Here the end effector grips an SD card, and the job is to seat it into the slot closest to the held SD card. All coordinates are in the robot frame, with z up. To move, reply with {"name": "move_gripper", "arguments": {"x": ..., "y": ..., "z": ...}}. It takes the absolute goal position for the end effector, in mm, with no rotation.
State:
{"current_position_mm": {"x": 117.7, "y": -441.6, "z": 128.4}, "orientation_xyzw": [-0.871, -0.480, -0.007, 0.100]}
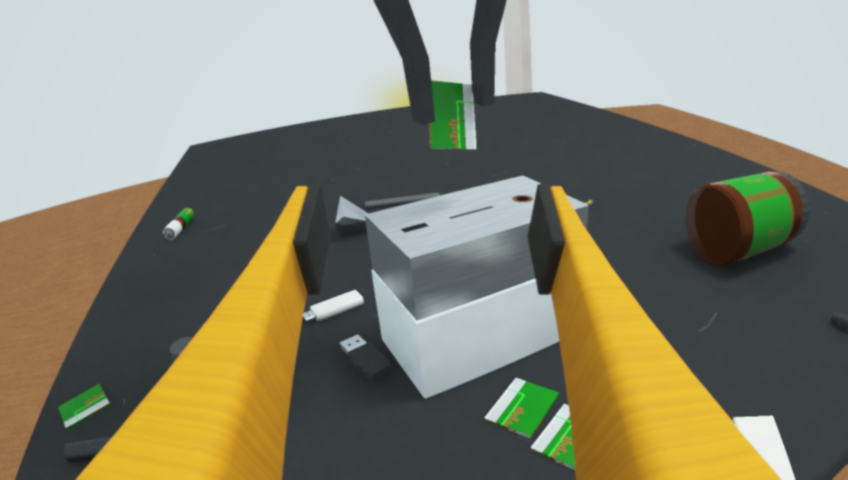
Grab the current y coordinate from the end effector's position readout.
-441.6
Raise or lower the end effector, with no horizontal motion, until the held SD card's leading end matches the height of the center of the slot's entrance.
{"name": "move_gripper", "arguments": {"x": 117.7, "y": -441.6, "z": 96.4}}
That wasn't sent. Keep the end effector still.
{"name": "move_gripper", "arguments": {"x": 117.7, "y": -441.6, "z": 128.4}}
